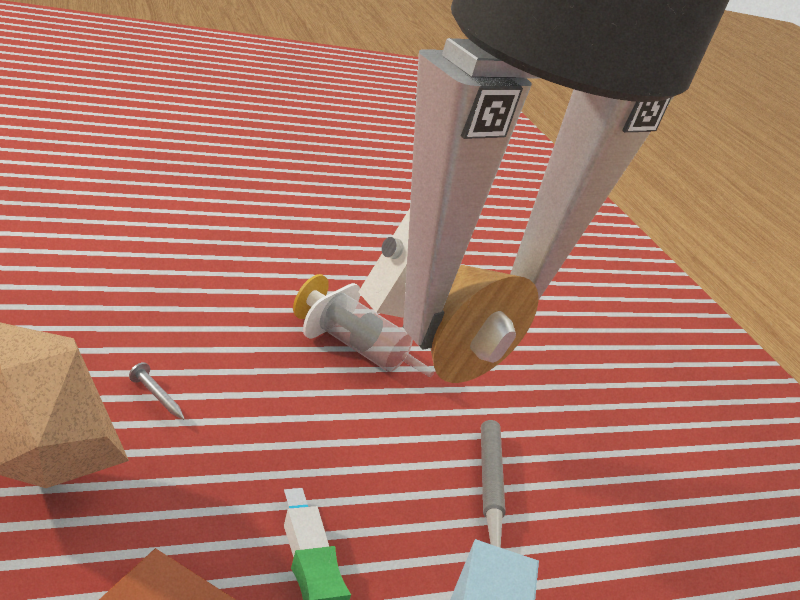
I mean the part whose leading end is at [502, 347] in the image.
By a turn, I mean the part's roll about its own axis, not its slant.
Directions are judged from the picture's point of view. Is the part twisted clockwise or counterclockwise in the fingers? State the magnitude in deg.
clockwise, 20.0°
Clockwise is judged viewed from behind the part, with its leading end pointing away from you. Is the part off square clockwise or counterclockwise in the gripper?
counterclockwise
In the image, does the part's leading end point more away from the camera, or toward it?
toward
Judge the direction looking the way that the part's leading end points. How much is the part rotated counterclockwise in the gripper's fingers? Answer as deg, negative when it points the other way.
20.0
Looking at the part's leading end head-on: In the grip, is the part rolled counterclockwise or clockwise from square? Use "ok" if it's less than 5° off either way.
clockwise
